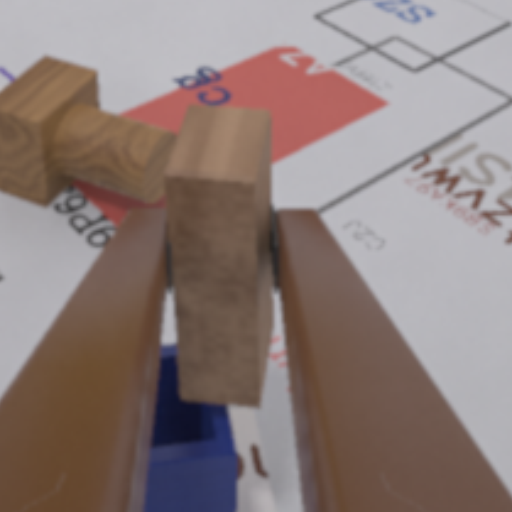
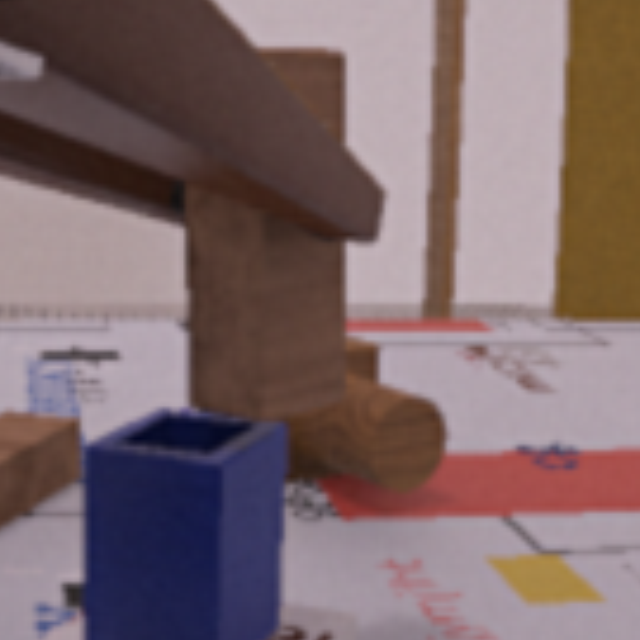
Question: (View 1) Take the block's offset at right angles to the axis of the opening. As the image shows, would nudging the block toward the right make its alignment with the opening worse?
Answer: Yes
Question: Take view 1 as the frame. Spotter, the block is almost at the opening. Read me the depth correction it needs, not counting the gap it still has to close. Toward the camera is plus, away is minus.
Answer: +3 mm
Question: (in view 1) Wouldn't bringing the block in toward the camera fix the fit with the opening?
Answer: Yes
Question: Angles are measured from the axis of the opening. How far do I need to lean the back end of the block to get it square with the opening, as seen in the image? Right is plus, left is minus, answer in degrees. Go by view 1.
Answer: 2°
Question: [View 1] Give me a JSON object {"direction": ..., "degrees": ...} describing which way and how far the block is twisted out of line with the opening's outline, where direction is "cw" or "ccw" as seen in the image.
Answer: {"direction": "cw", "degrees": 19}
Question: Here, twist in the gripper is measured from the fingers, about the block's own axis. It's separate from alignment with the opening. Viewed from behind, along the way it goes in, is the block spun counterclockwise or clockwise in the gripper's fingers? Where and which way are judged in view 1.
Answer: clockwise
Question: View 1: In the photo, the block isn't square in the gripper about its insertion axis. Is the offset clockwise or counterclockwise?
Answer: Clockwise
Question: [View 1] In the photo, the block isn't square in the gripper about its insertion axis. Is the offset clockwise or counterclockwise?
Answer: Clockwise
